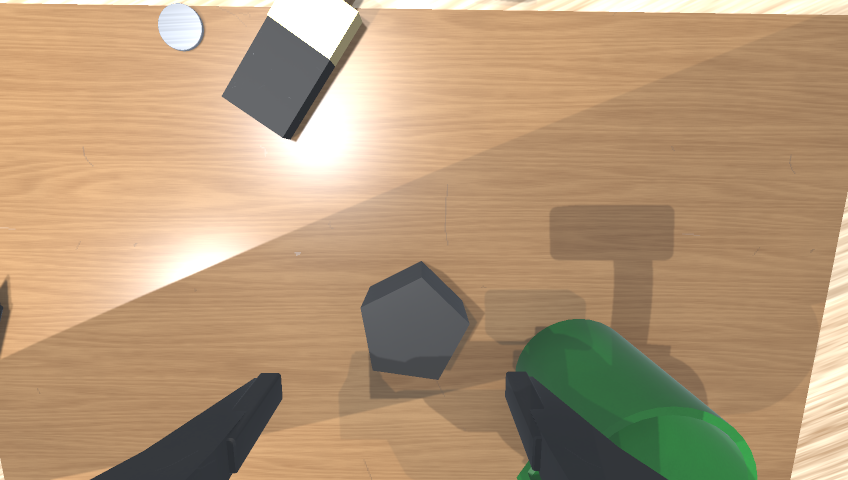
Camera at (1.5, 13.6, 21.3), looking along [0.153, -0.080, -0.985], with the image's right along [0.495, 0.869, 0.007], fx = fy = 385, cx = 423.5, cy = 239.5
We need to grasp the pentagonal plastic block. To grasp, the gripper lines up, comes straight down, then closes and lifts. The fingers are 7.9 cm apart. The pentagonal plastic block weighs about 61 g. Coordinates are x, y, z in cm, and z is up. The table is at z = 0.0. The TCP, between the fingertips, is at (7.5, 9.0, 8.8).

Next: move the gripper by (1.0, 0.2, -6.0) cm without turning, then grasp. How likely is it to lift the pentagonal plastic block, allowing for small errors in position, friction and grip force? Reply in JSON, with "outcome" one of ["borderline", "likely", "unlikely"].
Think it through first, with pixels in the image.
Open fingertips: (338, 335) and (492, 334)
Their height above the table: 2.8 cm
Way in: clear.
The fingers overlap it by 0.8 cm from their tips.
Width at the pads: 4.8 cm
Once gripped, the pads press on it about 20° from head-on.
Weight: about 61 g
Center of mass: (413, 319), 0.5 cm horizontally from the middle of where it's gripped
The pads can hold that.
Answer: {"outcome": "likely"}
